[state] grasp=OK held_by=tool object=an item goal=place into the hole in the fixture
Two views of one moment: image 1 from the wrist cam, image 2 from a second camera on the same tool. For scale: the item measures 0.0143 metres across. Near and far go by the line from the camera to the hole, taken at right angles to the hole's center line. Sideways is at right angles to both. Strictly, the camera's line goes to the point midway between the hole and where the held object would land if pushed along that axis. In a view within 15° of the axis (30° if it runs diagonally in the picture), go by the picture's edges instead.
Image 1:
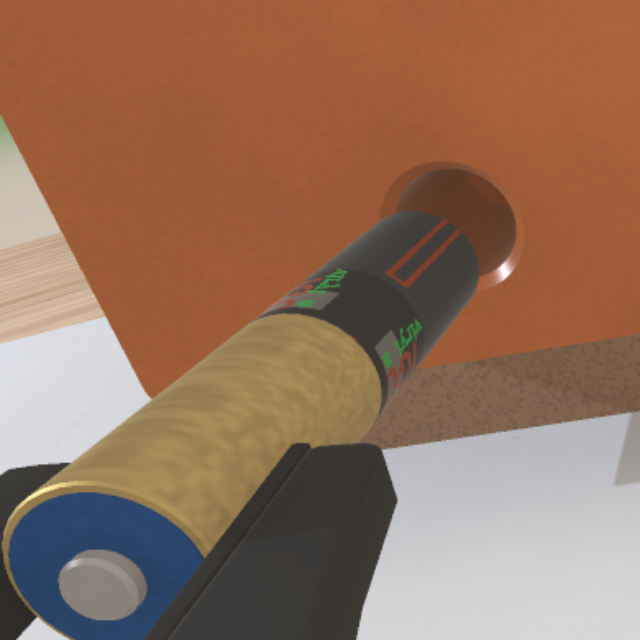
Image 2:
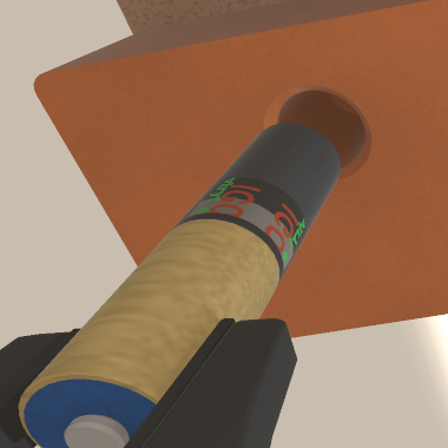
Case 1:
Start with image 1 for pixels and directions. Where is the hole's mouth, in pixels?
(452, 229)
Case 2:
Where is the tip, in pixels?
(421, 265)
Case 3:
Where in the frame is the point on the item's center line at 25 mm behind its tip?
(313, 373)
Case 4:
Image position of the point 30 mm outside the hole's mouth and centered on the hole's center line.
(347, 349)
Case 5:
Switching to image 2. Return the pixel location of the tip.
(297, 160)
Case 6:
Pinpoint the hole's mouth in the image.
(318, 135)
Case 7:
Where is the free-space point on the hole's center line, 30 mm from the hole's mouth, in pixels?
(242, 227)
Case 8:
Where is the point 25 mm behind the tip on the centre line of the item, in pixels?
(227, 256)
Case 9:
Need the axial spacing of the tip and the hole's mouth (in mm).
10.4
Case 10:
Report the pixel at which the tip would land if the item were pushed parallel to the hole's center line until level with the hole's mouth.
(318, 134)
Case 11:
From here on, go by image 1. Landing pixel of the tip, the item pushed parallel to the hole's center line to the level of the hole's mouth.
(451, 230)
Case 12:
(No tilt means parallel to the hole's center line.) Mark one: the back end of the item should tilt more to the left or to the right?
right
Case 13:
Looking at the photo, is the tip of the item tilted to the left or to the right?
To the right.
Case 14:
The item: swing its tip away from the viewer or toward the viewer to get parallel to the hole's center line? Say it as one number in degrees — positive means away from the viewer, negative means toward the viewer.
-1
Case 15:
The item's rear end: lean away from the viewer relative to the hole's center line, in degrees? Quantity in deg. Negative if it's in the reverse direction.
-1
